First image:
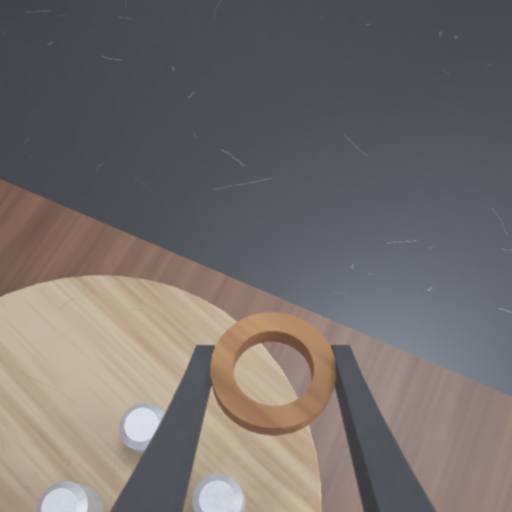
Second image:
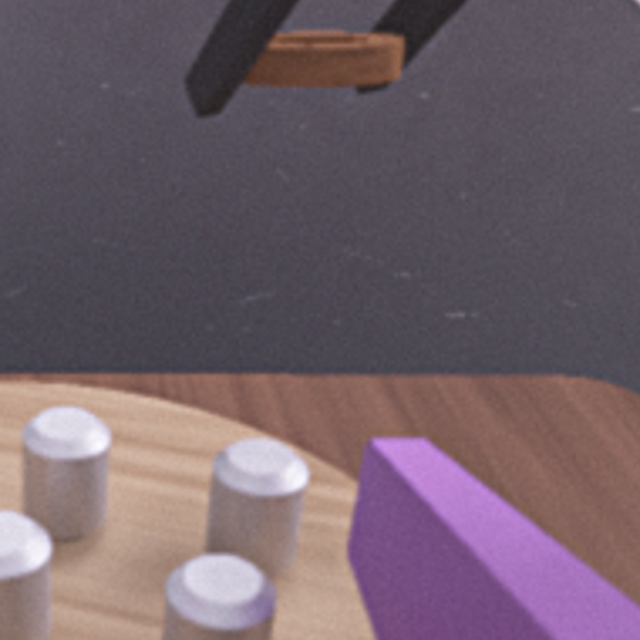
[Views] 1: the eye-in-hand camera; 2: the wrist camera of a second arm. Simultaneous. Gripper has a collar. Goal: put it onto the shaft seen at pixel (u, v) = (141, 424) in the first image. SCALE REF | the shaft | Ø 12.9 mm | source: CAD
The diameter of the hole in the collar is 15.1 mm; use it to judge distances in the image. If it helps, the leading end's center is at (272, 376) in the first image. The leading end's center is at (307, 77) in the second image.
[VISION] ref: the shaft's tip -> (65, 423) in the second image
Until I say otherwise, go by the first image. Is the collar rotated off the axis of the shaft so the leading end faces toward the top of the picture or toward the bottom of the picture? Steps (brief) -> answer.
Leading end at (272, 376)
10 mm back along its center line: (275, 354)
If it were straight, that would be at (272, 361)
The difference has a component of 6.7 px toward the top of the picture
At about 5.43 px/mm, that's 6.7 / 5.43 = 1.2 mm
Its tail end leans asin(1.2 / 10) = 7° that way, so its leading end points toward the bottom of the picture
=> Down
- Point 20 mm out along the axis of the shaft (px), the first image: (122, 407)
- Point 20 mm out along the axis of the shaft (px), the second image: (67, 296)
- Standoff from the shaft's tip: 45.0 mm
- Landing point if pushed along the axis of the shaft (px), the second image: (269, 374)
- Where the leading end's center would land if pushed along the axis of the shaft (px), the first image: (272, 423)

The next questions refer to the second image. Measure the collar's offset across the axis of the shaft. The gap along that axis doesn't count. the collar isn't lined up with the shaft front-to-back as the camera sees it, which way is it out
back, away from the camera

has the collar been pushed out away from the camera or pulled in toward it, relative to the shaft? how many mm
pushed out away from the camera, 18.5 mm
